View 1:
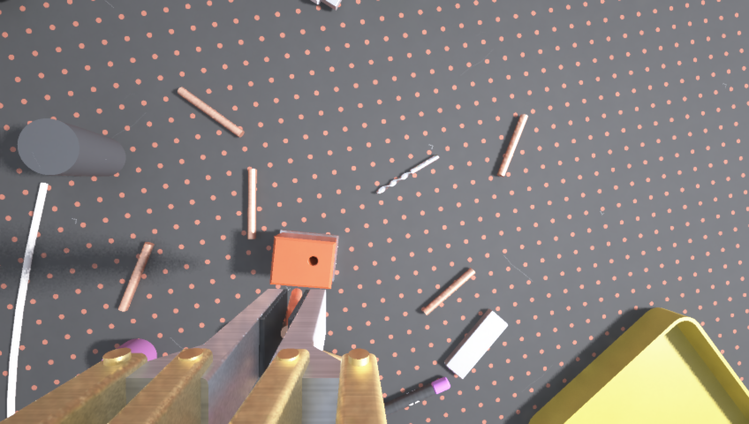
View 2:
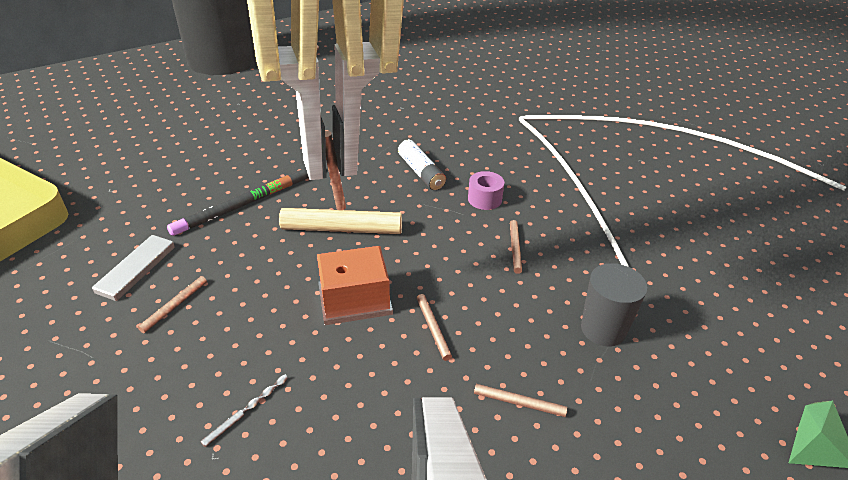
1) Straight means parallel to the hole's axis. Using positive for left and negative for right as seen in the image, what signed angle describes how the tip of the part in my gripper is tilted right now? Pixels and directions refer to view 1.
5°

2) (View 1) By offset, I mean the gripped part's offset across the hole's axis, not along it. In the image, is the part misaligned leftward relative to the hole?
Yes

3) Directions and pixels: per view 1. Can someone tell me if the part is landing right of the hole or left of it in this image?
It's landing left of it.

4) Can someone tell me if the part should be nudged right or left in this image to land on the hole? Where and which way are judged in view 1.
It should be nudged right.

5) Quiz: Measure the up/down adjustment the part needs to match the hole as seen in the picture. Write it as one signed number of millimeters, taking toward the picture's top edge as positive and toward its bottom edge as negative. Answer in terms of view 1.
+8 mm

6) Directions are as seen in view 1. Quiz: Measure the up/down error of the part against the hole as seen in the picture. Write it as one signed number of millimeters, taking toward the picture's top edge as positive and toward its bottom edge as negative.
-8 mm

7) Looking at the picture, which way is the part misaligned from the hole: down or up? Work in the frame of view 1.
Down
